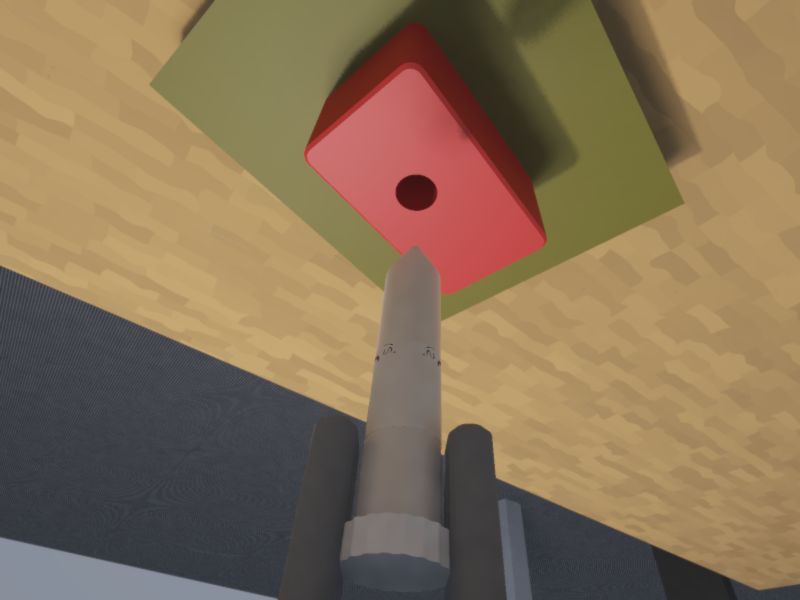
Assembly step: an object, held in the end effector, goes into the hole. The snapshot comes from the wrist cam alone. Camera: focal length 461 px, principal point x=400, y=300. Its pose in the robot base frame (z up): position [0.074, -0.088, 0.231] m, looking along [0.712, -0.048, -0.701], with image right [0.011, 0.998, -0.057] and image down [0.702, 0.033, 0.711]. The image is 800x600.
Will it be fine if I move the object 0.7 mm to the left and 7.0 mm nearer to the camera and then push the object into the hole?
Not yet. That move goes the wrong way. Swing the object's rear end 2° further from the camera, pivoting on its tip. Move the object 0.7 mm to the left and 7.0 mm further from the camera. Then push it straight in.
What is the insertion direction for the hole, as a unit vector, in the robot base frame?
[0.00, 0.00, -1.00]
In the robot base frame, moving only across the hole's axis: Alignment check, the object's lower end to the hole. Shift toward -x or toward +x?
+x
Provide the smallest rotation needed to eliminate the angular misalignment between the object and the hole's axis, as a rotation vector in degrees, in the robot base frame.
[0, 3, 0]
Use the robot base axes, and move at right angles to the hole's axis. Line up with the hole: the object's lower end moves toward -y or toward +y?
-y
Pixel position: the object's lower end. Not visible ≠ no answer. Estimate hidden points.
x=415, y=250
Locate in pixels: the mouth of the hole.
x=416, y=193
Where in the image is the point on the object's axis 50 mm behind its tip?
x=406, y=384
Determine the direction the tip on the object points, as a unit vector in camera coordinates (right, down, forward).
[0.06, -0.68, 0.73]
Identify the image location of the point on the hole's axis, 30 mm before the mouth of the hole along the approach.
x=413, y=242
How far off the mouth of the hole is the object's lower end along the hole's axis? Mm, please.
43.0 mm
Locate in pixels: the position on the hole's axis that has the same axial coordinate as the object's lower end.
x=411, y=268
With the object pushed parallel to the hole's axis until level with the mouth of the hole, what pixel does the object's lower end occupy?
x=419, y=176
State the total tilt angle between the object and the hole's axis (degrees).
3°
